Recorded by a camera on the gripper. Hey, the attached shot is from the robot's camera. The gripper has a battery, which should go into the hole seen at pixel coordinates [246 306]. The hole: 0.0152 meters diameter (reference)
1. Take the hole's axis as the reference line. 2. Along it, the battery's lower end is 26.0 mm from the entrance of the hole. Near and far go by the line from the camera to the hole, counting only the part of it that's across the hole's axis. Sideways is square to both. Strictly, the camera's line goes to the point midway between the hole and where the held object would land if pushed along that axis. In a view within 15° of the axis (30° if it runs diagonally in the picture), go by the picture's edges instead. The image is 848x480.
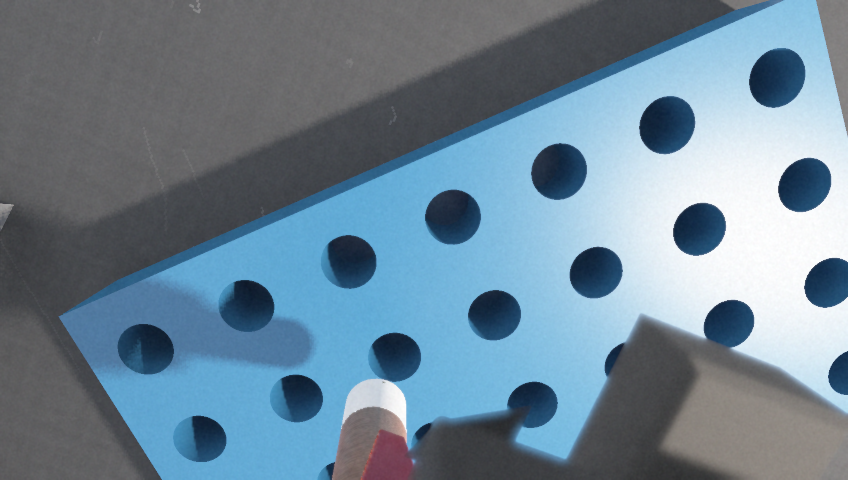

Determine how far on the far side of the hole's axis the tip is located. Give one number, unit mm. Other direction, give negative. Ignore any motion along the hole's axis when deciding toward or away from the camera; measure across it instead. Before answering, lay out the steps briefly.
Tip at (375, 405), hole at (246, 306)
Gap along the axis ≈ 26.0 mm
Pushed straight in, it lands at (378, 357)
Its miss has a component of 7.9 px farther from the camera
Scale that way ≈ 3.35 px/mm
Offset = 7.9 / 3.35 = 2.4 mm
=> 2.4
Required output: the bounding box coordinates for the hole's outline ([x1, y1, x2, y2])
[218, 279, 274, 332]
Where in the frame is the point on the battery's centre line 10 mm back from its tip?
(374, 428)
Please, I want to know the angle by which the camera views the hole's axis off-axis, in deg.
25
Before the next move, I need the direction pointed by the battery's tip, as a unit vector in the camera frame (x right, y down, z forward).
[-0.04, -0.24, 0.97]
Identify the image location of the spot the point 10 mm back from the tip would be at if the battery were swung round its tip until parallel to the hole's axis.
(374, 428)
